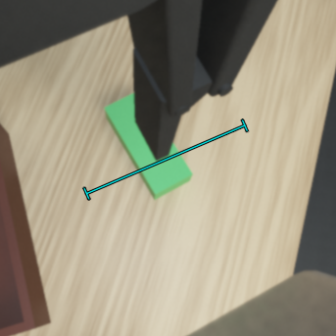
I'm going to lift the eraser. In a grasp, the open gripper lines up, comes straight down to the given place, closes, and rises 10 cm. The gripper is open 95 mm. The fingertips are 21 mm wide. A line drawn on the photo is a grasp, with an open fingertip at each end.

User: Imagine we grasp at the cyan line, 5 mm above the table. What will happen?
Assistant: It's held firmly, and lifts cleanly.
